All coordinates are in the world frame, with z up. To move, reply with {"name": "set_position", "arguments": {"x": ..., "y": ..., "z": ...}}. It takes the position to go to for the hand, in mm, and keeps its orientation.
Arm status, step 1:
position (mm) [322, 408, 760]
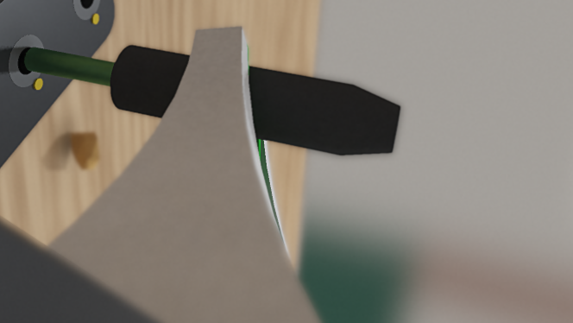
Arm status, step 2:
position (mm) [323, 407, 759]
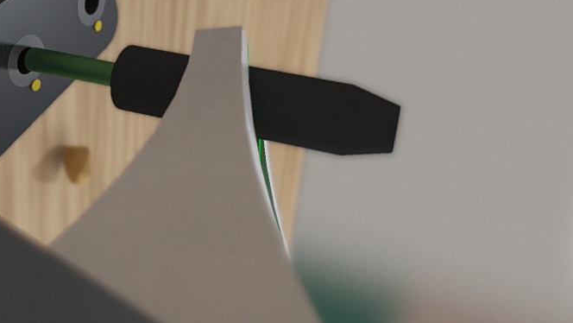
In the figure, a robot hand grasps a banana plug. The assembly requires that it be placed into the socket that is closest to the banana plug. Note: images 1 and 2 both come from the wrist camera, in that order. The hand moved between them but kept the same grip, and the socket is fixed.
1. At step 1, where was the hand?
[322, 408, 760]
